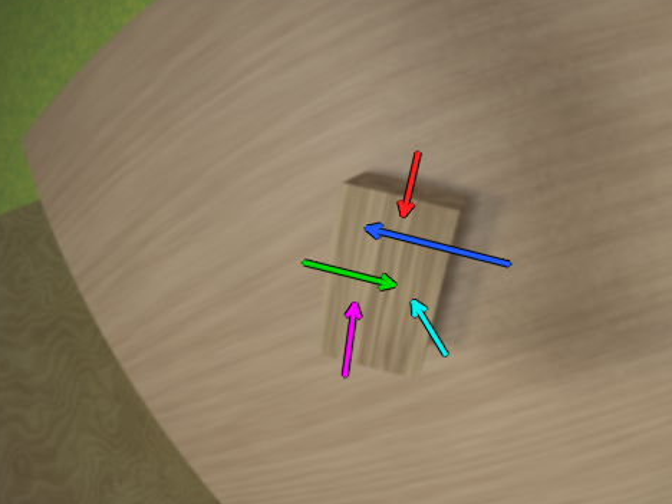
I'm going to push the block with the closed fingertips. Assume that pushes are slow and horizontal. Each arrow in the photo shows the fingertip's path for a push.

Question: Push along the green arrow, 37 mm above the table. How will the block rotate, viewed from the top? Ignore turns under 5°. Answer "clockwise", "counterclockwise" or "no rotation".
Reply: no rotation
